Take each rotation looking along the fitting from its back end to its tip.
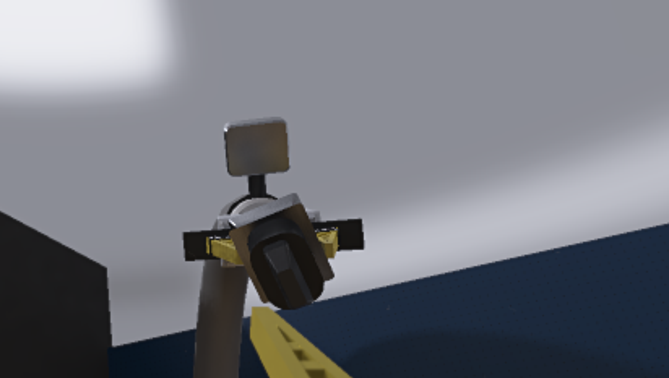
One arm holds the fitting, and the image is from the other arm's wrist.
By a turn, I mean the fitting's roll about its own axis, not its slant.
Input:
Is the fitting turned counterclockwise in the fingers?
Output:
No

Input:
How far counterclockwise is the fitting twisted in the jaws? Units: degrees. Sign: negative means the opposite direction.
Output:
-19.2
